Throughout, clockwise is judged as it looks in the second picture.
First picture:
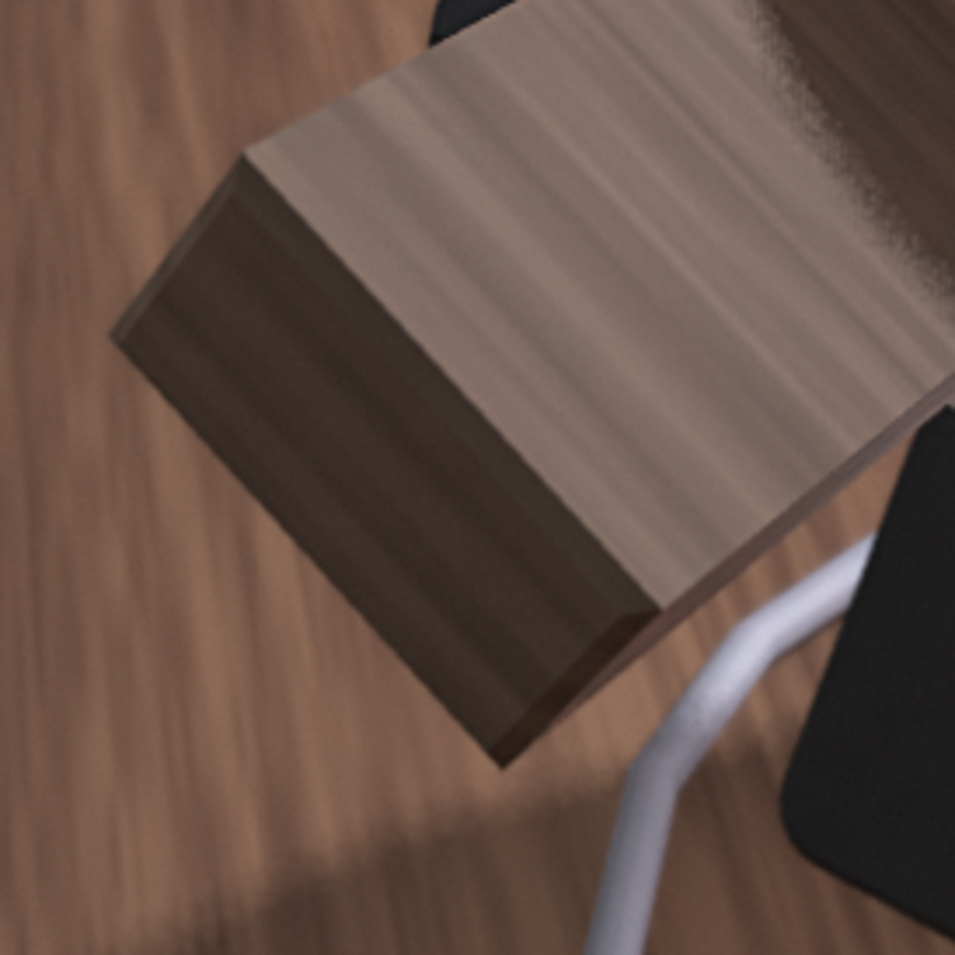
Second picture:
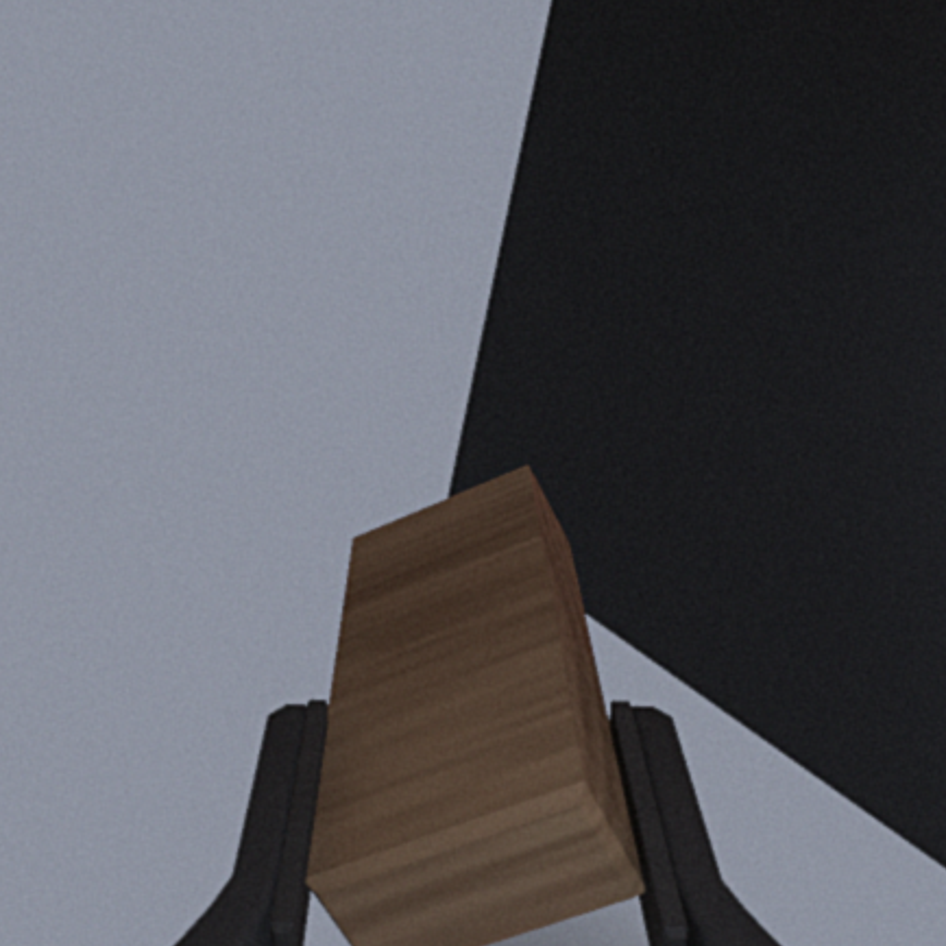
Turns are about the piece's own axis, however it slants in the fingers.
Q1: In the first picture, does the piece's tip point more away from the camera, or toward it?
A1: Toward
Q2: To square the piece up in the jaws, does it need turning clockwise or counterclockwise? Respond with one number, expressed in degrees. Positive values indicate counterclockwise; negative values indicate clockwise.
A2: -25.4
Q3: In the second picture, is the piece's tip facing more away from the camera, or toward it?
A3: Away
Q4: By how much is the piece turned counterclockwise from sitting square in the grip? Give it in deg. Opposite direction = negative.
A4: 25.4
